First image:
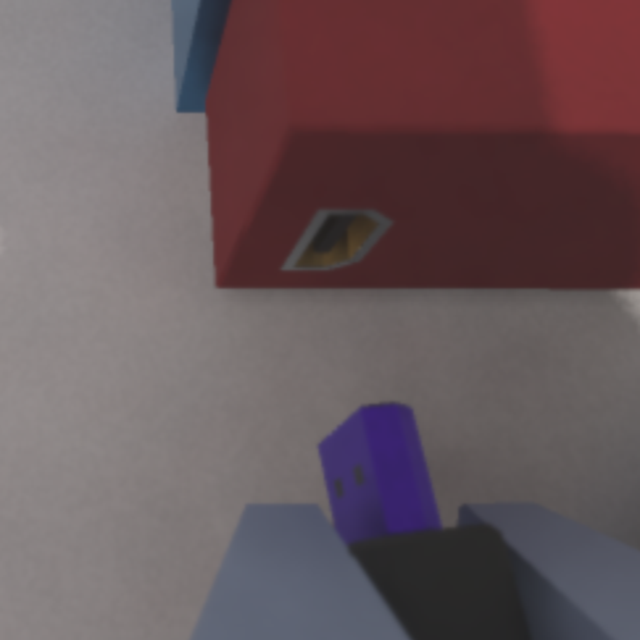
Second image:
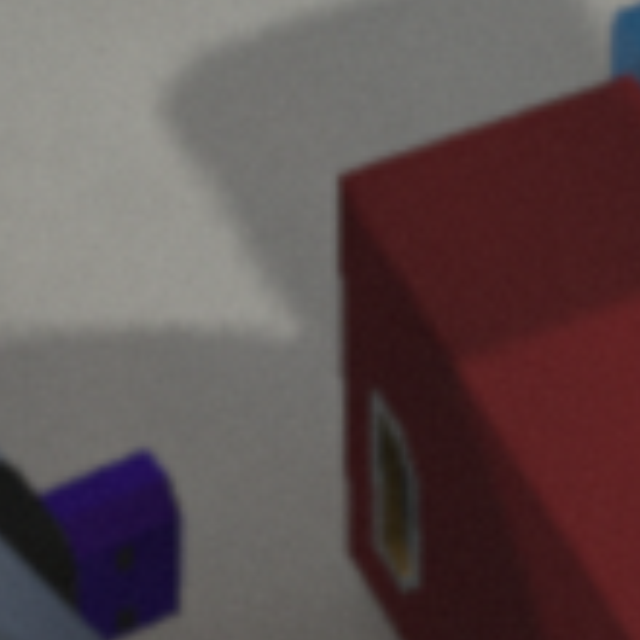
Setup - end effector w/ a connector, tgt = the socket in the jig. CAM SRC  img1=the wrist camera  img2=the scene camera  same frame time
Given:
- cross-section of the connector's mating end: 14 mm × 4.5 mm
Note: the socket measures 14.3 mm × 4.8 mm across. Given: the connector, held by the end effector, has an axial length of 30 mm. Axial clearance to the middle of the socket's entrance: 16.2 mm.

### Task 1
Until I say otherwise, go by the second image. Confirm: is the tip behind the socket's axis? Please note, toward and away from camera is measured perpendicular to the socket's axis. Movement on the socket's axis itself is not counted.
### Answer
no
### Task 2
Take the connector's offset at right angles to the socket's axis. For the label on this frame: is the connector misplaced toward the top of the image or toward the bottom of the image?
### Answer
Top
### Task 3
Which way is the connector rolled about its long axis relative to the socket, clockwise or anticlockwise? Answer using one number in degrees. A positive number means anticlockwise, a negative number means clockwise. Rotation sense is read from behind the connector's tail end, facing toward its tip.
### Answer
0
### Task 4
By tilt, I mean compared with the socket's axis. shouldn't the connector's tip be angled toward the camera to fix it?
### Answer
yes
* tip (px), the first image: [364, 422]
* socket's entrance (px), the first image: [336, 242]
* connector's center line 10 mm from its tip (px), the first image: [396, 558]
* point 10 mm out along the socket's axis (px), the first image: [348, 354]
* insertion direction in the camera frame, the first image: [-0.01, -0.92, 0.39]
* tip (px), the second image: [166, 540]
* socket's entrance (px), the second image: [396, 502]
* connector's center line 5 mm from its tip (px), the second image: [98, 570]
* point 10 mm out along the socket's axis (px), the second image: [258, 553]
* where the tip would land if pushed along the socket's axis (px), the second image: [392, 457]
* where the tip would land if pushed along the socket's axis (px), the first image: [343, 226]
